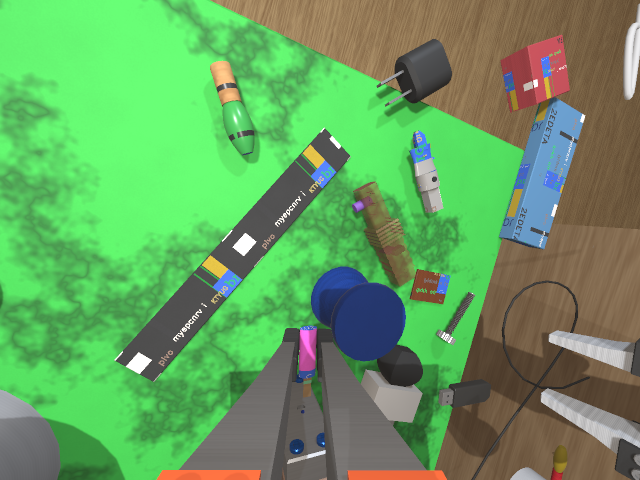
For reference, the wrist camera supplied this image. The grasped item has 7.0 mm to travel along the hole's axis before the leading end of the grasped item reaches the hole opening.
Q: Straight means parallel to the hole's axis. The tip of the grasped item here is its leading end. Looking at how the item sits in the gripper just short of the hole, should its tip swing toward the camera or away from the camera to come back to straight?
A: Its tip should swing 2° toward the camera.
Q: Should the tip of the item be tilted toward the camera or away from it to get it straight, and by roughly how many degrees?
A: Toward the camera, 2°
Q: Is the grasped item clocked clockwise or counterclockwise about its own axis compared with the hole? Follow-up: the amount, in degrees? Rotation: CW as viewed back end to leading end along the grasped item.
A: Unclear from this view: probably between 13° clockwise and 28° counterclockwise. A closer look or another angle would help.
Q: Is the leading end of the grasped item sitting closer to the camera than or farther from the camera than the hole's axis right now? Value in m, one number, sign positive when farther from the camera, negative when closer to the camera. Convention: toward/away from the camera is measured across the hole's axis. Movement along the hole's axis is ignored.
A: -0.001
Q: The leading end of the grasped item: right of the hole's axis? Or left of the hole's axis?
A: Right
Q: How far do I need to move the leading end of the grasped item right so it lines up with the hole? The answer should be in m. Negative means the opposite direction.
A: -0.003
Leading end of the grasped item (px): (306, 395)
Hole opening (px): (300, 406)
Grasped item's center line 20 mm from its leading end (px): (307, 361)
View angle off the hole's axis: 52°
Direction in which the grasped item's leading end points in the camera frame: [-0.03, 0.99, 0.16]
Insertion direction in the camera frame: [-0.01, 0.99, 0.13]
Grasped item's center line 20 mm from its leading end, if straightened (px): (306, 360)
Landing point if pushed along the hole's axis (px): (306, 407)
